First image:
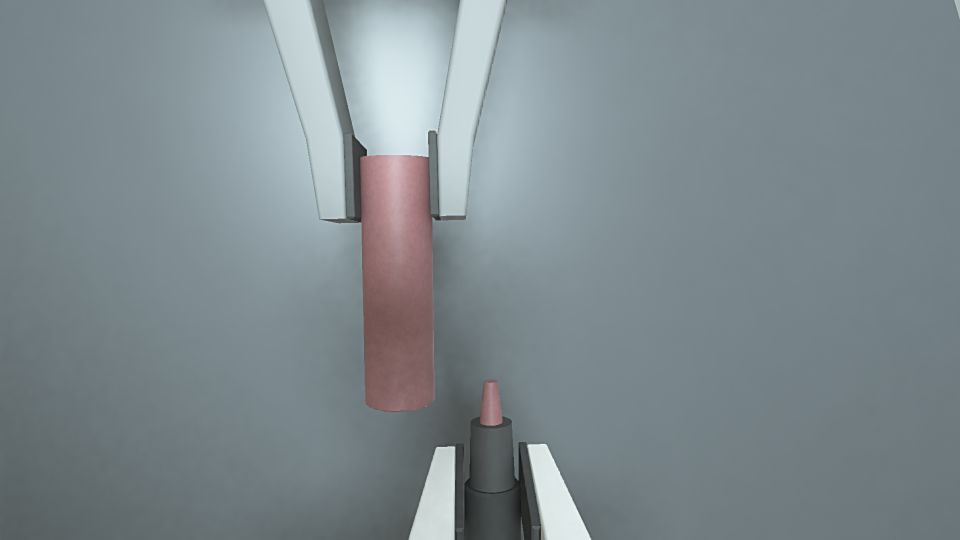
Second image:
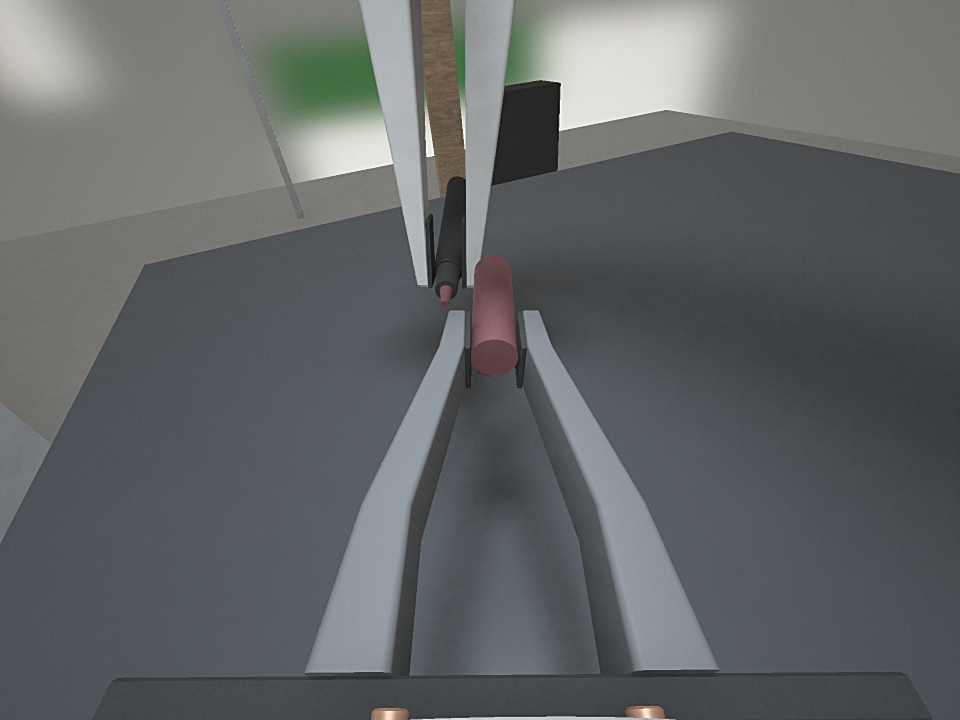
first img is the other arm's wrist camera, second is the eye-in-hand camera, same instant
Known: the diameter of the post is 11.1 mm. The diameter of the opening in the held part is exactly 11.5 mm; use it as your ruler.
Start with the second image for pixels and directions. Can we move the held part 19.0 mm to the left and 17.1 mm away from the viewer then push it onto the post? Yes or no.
Yes. It's already straight, so go ahead.
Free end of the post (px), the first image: (490, 381)
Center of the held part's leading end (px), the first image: (400, 401)
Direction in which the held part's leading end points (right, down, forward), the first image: [0.01, 1.00, 0.08]
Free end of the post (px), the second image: (444, 303)
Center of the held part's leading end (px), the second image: (492, 271)
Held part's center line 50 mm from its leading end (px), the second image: (494, 356)
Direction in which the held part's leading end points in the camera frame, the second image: [0.02, -0.68, 0.74]
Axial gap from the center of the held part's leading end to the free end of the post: 0.3 mm
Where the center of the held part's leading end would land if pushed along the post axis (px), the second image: (492, 271)
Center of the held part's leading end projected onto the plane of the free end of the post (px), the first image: (400, 402)
